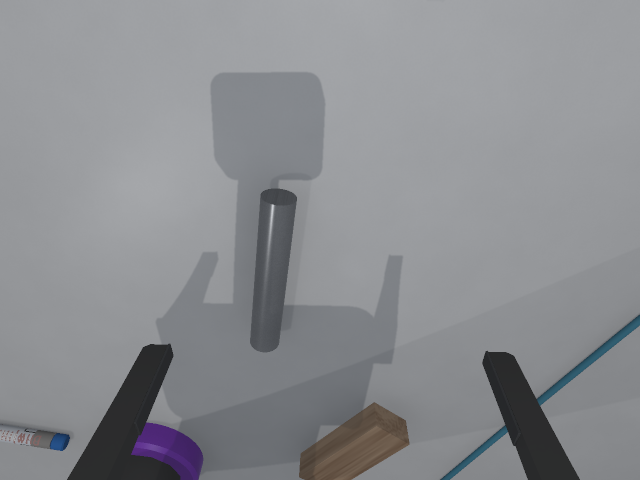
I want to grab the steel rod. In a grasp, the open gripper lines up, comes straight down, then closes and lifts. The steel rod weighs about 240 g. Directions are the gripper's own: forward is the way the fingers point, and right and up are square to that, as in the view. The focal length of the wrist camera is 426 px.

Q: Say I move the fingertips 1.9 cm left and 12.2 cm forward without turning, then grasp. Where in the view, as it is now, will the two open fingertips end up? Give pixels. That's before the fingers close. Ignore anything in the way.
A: (211, 169) and (375, 171)

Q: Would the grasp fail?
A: Yes.
